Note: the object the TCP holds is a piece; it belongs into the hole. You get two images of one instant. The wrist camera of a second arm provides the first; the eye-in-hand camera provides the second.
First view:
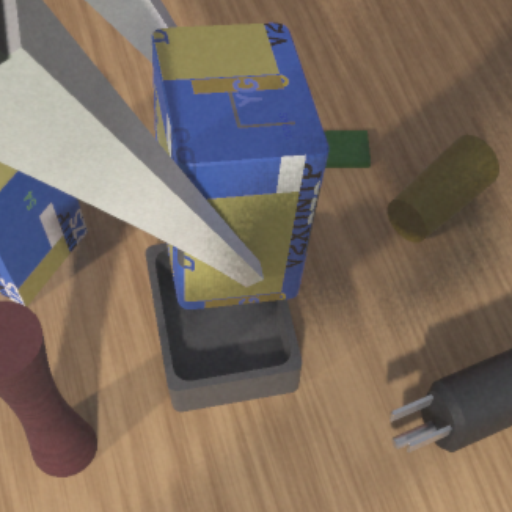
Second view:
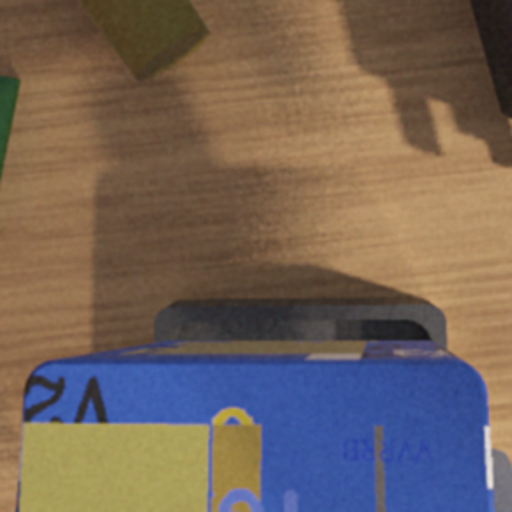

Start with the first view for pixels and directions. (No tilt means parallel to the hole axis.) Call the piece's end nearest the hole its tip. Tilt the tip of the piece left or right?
Right

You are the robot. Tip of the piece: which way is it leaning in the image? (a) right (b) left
b

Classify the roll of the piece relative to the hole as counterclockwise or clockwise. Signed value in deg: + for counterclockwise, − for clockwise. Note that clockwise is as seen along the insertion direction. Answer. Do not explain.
0

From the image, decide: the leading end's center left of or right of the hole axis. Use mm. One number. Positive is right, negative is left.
2.9

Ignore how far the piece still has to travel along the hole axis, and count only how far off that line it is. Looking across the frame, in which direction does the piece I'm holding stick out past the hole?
To the right.

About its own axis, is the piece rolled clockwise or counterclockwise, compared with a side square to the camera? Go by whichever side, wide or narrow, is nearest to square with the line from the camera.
counterclockwise

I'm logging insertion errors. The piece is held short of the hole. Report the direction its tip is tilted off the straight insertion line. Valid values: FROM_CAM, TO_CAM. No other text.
TO_CAM

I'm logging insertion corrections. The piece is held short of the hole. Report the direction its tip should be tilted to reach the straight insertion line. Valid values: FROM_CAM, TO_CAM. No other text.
FROM_CAM
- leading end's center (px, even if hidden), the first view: [226, 240]
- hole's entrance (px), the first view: [221, 305]
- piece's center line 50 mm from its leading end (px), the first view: [235, 115]
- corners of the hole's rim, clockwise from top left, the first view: [152, 251], [263, 234], [294, 363], [175, 383]
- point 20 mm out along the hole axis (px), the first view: [219, 275]
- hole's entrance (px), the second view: [300, 424]
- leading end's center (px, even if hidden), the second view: [297, 458]
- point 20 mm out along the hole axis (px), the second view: [300, 448]
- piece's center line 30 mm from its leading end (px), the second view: [278, 493]
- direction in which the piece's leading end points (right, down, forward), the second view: [0.10, 0.24, 0.97]
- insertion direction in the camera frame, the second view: [0.01, 0.14, 0.99]
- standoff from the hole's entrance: 39.1 mm
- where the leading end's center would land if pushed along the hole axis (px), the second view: [298, 409]
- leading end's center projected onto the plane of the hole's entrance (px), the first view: [229, 303]

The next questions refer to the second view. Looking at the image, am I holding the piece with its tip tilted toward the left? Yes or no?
No

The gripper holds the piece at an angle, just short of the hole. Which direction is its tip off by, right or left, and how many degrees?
Right, 5 degrees

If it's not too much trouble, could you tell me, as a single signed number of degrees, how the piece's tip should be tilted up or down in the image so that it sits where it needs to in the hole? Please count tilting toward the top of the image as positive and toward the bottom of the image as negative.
+5°

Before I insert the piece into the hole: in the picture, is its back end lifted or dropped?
Lifted

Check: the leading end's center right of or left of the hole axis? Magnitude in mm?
left, 0.4 mm

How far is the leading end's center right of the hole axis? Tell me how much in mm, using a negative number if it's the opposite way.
-0.4
